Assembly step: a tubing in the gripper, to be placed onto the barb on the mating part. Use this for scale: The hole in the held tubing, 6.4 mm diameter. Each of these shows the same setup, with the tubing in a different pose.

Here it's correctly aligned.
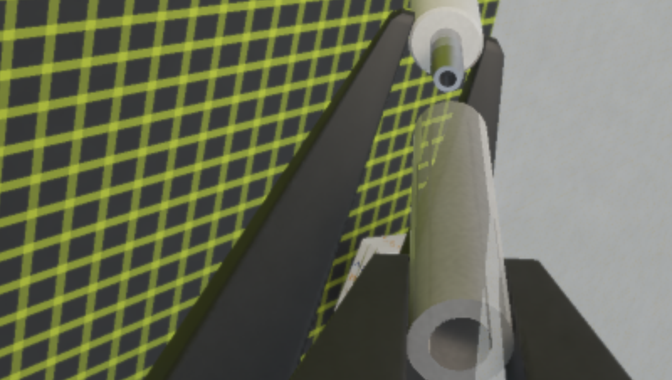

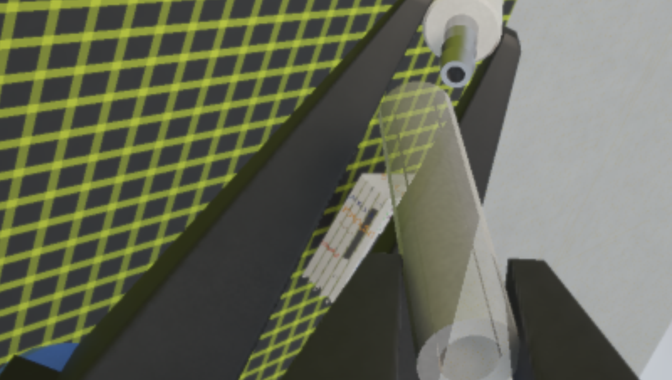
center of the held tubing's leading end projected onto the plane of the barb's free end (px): (423, 72)

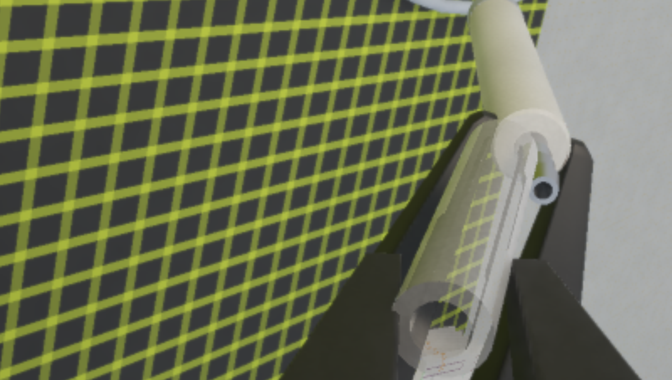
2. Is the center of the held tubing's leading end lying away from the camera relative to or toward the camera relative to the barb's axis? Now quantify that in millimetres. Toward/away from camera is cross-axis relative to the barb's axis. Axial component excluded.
8.9 mm toward
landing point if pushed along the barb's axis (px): (500, 145)

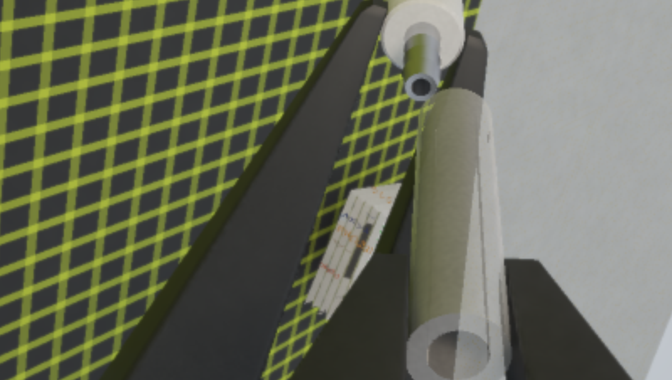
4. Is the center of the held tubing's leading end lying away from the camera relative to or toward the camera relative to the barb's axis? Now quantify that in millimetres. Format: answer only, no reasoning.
3.1 mm away
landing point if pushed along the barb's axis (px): (454, 105)

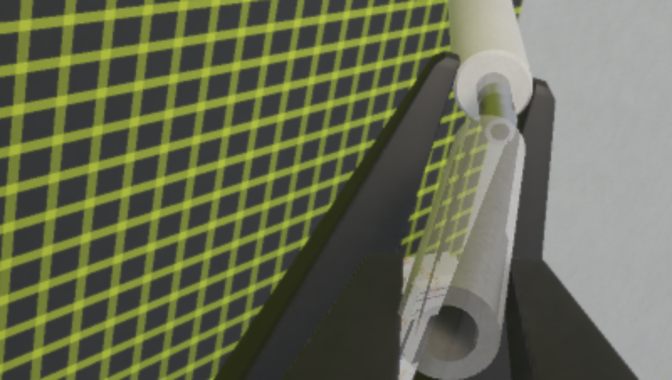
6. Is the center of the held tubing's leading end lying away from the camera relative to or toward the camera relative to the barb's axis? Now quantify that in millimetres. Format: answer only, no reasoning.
1.0 mm toward
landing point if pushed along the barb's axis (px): (486, 128)

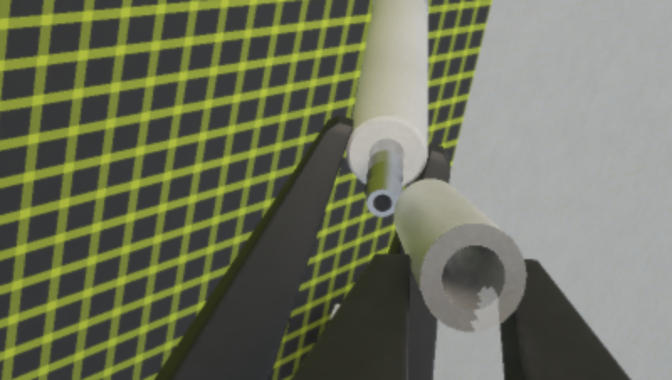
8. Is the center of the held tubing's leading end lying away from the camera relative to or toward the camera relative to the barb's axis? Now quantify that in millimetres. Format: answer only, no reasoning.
0.8 mm toward
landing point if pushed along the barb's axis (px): (429, 199)

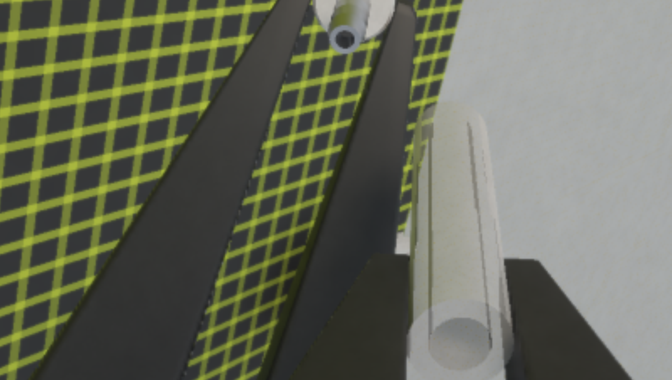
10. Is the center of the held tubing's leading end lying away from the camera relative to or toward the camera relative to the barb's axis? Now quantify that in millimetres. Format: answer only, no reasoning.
9.0 mm away
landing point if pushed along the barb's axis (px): (448, 100)

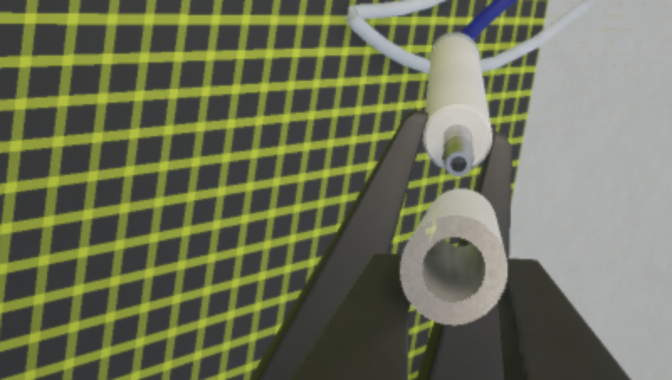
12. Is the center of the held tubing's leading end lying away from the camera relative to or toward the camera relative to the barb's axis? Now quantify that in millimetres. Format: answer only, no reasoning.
0.0 mm
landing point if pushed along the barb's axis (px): (458, 164)
